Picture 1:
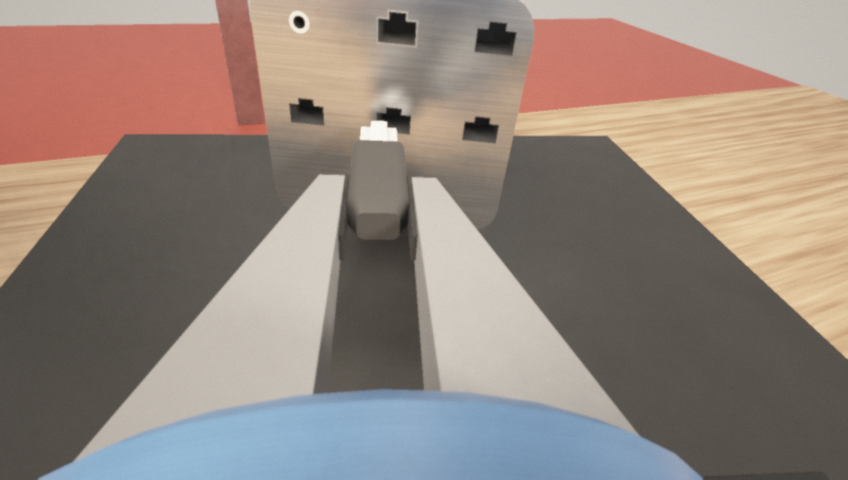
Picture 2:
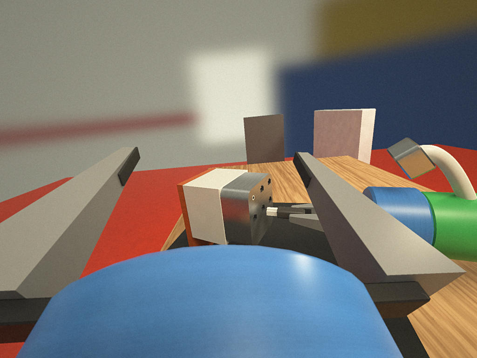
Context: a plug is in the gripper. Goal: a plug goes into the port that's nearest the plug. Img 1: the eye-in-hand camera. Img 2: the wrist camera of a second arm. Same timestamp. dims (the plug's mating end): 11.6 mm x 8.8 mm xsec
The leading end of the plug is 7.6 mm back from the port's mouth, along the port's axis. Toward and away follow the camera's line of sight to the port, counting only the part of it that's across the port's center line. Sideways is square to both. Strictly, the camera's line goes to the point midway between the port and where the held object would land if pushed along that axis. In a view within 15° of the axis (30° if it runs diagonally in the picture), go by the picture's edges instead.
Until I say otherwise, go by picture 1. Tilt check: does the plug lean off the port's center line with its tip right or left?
Left

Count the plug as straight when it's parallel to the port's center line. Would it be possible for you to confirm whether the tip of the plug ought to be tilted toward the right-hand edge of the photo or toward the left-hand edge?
It ought to be tilted toward the right-hand edge.

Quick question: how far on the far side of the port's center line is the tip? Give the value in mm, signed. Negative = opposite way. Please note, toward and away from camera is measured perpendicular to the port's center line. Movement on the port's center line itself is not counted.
2.9

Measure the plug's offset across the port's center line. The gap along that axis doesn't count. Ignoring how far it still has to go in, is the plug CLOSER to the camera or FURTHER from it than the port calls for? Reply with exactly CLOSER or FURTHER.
FURTHER

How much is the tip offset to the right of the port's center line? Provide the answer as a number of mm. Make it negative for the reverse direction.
-3.4

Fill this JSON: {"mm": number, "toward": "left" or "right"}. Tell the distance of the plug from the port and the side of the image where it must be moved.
{"mm": 3.4, "toward": "right"}
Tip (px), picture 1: (378, 136)
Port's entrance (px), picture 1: (393, 123)
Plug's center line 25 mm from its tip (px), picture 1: (378, 173)
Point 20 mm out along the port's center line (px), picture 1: (385, 149)
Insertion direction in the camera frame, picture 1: [0.07, -0.61, 0.79]
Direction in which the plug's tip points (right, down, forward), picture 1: [-0.08, -0.62, 0.78]
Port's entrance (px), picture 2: (263, 208)
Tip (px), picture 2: (267, 211)
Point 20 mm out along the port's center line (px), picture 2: (276, 210)
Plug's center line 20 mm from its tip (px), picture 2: (281, 212)
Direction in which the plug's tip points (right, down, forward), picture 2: [-0.94, -0.02, 0.33]
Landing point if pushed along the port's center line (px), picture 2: (262, 210)
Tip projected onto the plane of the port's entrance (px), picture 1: (381, 127)
